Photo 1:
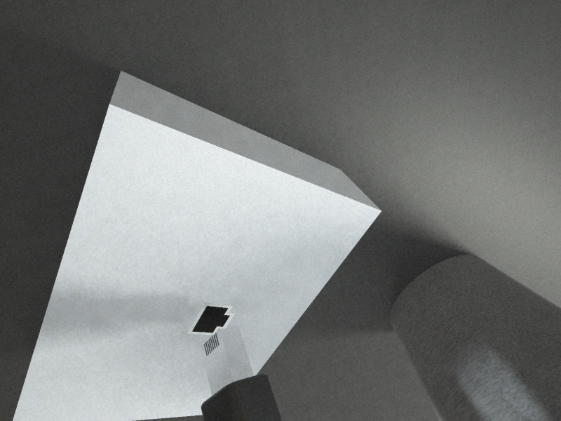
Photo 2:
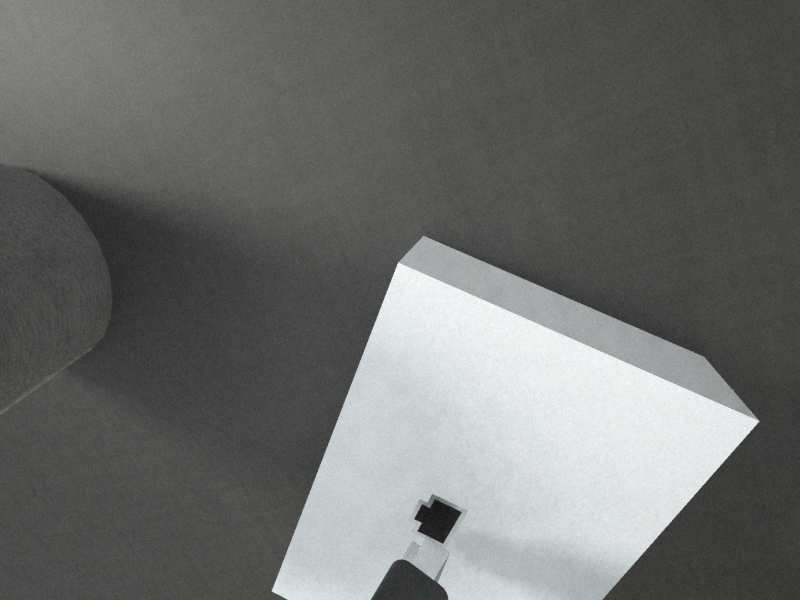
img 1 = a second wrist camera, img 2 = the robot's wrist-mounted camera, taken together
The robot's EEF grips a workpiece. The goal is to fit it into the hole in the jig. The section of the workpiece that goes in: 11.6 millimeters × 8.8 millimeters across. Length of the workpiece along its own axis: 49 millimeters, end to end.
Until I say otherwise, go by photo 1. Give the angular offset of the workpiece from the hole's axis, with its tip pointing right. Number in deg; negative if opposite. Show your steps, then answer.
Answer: Tip at (219, 335)
20 mm back along its center line: (238, 409)
If it were straight, that would be at (232, 404)
The difference has a component of 6.3 px right
At about 4.08 px/mm, that's 6.3 / 4.08 = 1.5 mm
Its tail end leans asin(1.5 / 20) = 4° that way, so its tip points left
Answer: -4
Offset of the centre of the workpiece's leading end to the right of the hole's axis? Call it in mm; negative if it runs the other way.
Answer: 1.9
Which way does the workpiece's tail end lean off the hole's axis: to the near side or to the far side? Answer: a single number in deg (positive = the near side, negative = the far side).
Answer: -17
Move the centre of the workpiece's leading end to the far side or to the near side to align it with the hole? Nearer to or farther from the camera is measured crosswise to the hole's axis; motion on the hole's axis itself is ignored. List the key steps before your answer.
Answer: Photo 1: tip at (219, 335), hole at (210, 319)
Photo 2: tip at (427, 562), hole at (439, 521)
Let g be the gap along the axis, d the offset away from photo 1's camera, and s the offset to the right in photo 1
s ≈ 1.9 mm
In photo 1 it looks 5.0 mm out along the axis: 0.8 g + 0.6 d - 0.01 s = 5.0
In photo 2 it looks 9.2 mm out along the axis: 0.72 g - 0.67 d + 0.19 s = 9.2
Solving: g = 9.0 mm, d = -3.6 mm
Answer: far side
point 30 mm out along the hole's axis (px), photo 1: (226, 417)
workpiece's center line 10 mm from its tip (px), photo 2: (414, 589)
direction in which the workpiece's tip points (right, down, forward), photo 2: [0.34, -0.05, 0.94]
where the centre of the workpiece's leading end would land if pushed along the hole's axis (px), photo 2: (433, 532)
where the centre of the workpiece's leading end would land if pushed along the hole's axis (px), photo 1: (214, 311)
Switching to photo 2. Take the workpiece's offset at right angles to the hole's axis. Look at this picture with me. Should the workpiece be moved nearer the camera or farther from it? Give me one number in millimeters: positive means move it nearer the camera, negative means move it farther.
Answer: +4.0 mm
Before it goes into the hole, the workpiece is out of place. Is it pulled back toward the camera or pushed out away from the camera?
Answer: Pushed out
